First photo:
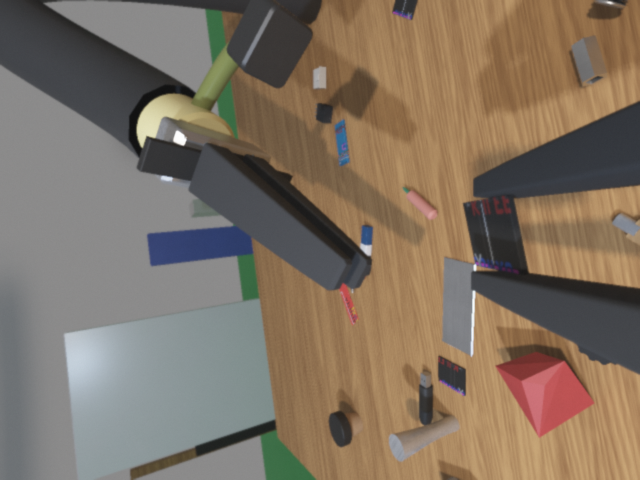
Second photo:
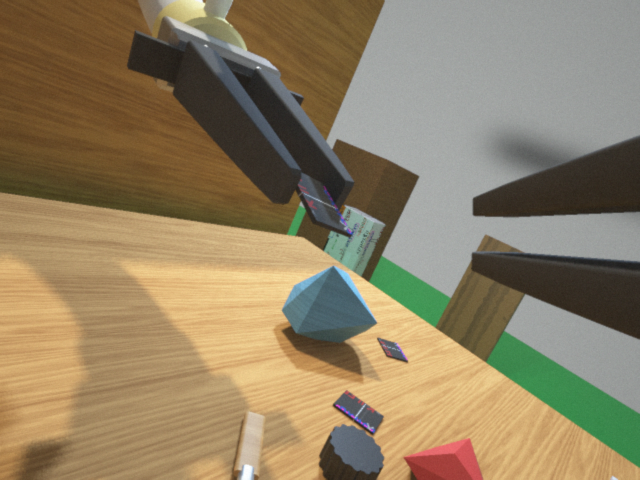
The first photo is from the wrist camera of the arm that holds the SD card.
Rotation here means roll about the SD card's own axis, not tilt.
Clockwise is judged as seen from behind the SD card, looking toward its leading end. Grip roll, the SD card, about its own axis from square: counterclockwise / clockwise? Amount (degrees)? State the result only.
counterclockwise, 13.4 deg

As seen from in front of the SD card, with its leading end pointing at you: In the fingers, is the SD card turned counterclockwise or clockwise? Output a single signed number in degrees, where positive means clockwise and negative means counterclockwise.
13.4

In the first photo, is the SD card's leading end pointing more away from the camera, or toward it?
away

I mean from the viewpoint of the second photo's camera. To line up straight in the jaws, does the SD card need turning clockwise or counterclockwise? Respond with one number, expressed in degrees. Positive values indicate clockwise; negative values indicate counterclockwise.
-13.4

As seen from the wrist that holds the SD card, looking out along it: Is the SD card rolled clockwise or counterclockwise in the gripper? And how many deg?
counterclockwise, 13.4 deg
